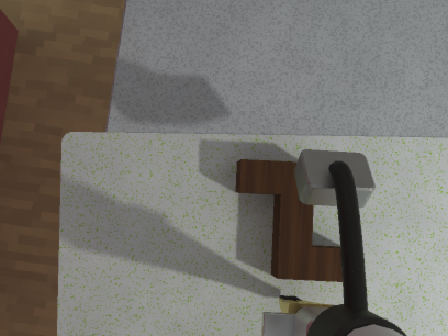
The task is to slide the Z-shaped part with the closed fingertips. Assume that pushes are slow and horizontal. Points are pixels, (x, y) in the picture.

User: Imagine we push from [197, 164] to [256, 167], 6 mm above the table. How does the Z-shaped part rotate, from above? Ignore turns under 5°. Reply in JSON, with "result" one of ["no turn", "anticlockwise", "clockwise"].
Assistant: {"result": "clockwise"}
